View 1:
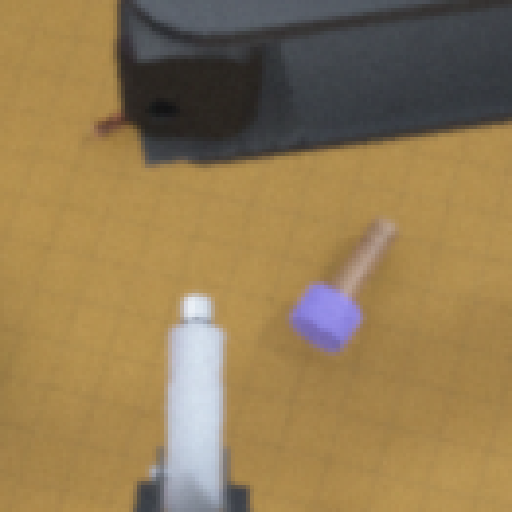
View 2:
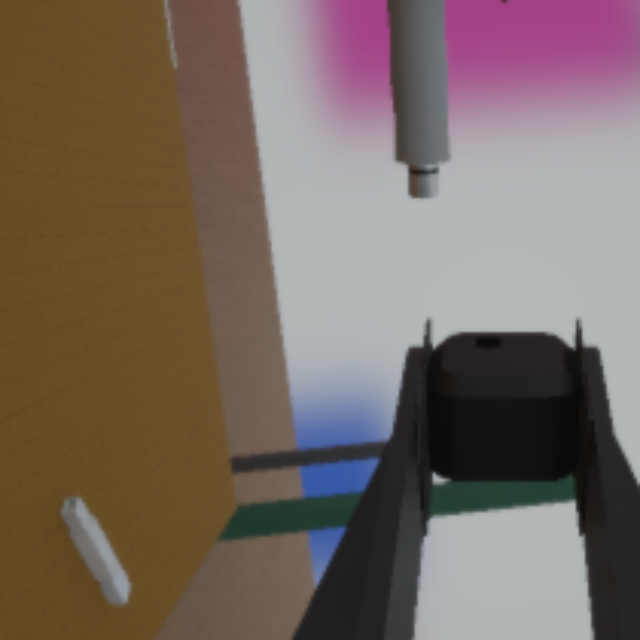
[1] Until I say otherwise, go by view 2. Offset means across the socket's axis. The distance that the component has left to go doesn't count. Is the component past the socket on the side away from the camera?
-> No

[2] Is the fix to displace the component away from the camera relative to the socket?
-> Yes

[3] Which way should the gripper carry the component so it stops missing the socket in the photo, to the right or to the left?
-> It should carry it to the right.

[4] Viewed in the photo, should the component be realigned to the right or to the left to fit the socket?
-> Right
